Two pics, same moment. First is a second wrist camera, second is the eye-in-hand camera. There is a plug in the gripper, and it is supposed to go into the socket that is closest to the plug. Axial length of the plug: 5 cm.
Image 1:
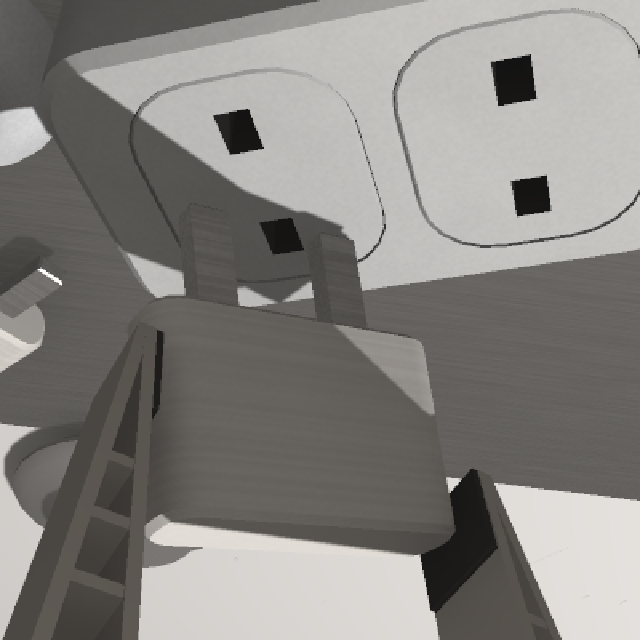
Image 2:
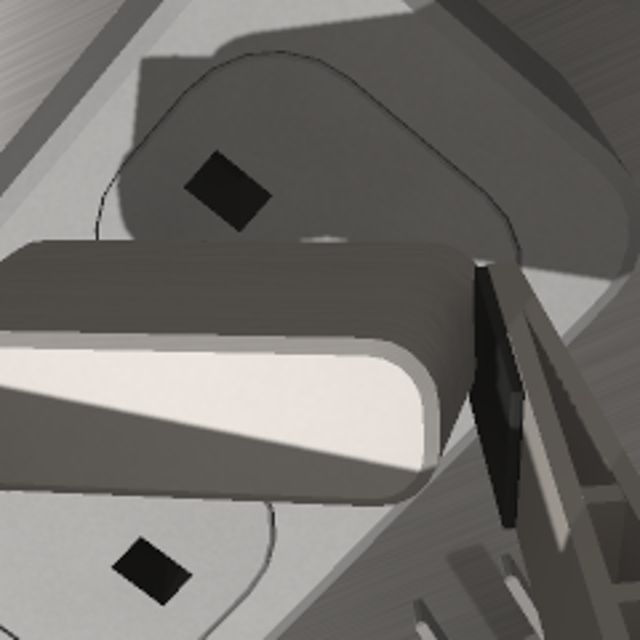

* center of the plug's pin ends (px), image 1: (268, 226)
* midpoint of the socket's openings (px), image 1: (261, 187)
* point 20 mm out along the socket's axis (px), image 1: (252, 287)
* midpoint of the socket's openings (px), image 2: (309, 257)
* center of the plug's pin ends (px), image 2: (284, 258)
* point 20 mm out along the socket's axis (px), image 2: (315, 327)
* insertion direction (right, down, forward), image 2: [0.03, -0.38, 0.93]
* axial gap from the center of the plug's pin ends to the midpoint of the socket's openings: 5.3 mm
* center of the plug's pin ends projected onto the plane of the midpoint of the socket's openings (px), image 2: (283, 241)
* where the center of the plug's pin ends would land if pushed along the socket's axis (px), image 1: (270, 201)

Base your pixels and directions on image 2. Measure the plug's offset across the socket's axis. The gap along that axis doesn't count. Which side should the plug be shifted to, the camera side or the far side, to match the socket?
The far side, 1.9 mm.

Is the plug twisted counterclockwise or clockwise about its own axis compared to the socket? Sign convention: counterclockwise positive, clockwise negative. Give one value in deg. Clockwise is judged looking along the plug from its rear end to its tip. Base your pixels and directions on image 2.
44

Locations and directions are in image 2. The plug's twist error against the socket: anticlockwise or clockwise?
The twist error is anticlockwise.

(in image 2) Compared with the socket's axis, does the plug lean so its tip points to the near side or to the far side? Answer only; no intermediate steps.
far side

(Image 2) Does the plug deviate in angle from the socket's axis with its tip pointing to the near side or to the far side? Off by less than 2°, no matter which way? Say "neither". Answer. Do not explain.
far side

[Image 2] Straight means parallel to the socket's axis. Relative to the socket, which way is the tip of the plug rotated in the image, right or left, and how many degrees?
Right, 14 degrees

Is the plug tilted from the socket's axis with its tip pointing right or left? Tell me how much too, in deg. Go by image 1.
10° left

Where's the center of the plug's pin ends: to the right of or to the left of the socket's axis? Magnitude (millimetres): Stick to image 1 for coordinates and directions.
1.6 mm right

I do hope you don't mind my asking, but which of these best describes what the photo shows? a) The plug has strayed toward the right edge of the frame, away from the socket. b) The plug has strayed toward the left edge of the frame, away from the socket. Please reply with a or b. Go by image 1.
a
